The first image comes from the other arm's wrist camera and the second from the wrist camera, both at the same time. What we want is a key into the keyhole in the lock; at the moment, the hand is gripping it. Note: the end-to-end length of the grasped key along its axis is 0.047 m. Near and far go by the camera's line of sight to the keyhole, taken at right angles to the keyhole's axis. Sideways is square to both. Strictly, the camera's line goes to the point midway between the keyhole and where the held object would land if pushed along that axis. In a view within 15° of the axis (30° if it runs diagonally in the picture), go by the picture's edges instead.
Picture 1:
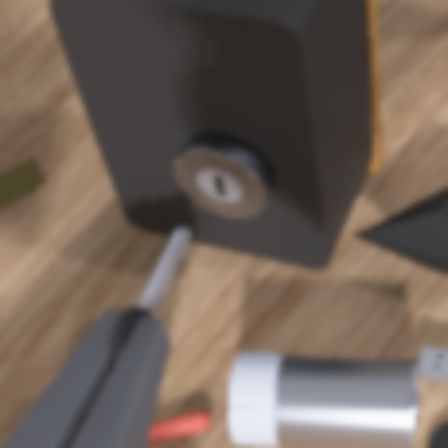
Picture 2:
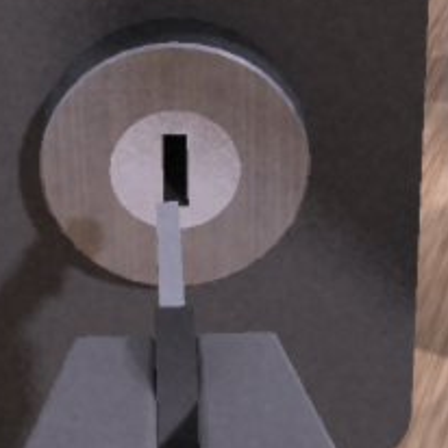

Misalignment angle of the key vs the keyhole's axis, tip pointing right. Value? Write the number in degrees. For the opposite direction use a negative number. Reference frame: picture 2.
-0.7

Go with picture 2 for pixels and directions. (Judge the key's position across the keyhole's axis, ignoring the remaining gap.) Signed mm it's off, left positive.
1.0 mm

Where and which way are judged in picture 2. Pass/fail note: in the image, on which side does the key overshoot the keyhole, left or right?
Left

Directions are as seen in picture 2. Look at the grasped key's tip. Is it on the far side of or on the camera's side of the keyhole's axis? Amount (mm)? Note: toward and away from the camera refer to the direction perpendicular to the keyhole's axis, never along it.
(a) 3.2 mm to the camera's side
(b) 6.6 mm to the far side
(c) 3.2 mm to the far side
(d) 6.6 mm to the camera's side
a

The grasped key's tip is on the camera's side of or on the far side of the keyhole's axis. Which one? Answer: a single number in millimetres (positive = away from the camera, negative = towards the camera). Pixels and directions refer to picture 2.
-3.2

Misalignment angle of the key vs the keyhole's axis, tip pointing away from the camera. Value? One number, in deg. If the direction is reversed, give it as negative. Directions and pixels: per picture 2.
0.0
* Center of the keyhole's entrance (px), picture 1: (219, 186)
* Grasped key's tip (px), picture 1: (186, 231)
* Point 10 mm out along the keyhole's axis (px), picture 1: (205, 212)
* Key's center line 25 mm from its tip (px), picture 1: (150, 306)
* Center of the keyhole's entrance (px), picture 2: (175, 170)
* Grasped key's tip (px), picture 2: (167, 225)
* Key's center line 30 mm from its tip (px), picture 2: (175, 383)
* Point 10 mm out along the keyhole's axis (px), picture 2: (176, 211)
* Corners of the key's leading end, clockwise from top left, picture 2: (156, 214), (178, 213), (178, 235), (156, 236)
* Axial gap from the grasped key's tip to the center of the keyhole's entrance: 19.6 mm
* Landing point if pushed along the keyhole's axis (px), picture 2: (165, 143)
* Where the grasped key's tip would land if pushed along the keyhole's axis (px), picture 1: (214, 178)
